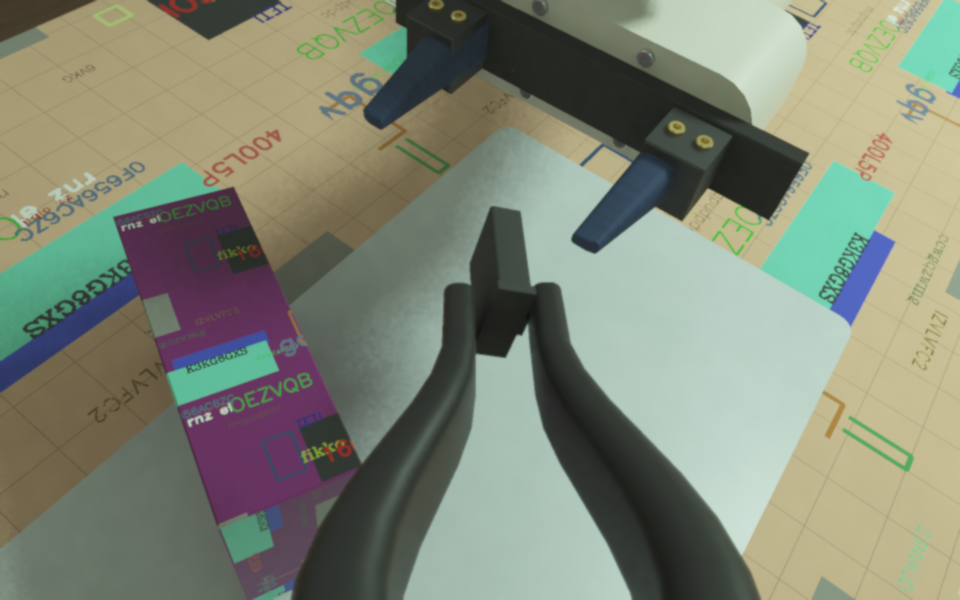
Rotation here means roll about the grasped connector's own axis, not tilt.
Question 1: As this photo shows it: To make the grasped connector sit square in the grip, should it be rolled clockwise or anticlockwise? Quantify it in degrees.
16° anticlockwise
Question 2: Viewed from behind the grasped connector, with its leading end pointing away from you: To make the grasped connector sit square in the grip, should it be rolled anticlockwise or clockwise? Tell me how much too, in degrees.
16° anticlockwise
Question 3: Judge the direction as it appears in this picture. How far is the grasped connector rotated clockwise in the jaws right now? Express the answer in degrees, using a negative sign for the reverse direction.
16
